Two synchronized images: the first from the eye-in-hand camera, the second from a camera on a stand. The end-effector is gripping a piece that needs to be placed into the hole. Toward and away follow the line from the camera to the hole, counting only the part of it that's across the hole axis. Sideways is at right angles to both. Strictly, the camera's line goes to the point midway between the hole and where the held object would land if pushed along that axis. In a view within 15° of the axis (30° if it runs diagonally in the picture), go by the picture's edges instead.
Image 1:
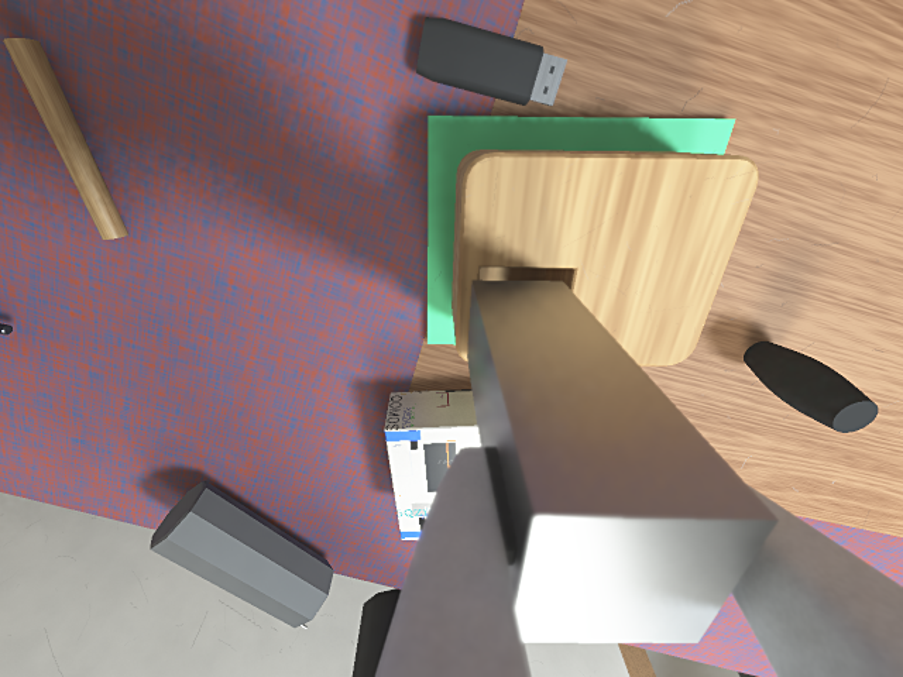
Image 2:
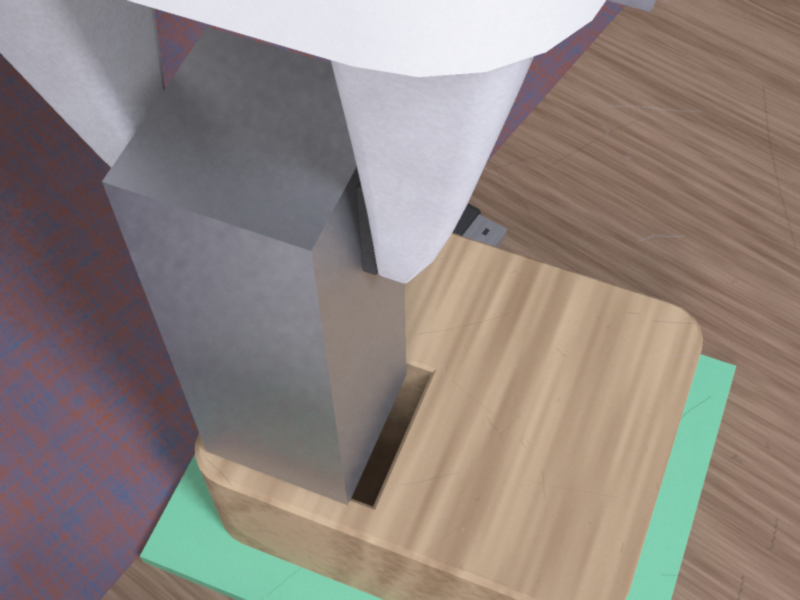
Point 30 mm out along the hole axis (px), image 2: [320, 337]
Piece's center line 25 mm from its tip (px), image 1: [528, 358]
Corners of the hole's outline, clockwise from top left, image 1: [480, 267], [575, 269], [560, 351], [474, 350]
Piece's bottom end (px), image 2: [308, 412]
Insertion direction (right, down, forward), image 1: [0.00, -0.45, 0.89]
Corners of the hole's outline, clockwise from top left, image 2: [292, 322], [432, 370], [373, 505], [225, 450]
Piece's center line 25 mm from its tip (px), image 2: [297, 353]
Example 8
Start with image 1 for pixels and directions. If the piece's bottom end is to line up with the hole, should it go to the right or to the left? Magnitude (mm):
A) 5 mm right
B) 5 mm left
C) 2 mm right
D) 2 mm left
A
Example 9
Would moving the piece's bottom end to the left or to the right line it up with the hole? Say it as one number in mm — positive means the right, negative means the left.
+5
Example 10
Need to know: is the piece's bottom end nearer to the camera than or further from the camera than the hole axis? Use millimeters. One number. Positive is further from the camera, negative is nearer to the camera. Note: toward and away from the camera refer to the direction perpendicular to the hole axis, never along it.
+1
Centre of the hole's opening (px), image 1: [522, 311]
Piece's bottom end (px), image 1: [512, 321]
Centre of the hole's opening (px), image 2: [331, 409]
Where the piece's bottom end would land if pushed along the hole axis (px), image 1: [511, 319]
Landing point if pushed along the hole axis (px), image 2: [309, 416]
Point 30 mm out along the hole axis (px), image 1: [544, 355]
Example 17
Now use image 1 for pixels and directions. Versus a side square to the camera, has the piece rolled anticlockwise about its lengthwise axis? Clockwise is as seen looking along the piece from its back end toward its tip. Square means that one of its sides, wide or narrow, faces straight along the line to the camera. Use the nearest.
No
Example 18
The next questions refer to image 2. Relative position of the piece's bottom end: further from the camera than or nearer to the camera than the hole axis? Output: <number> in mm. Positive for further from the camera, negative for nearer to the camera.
-1
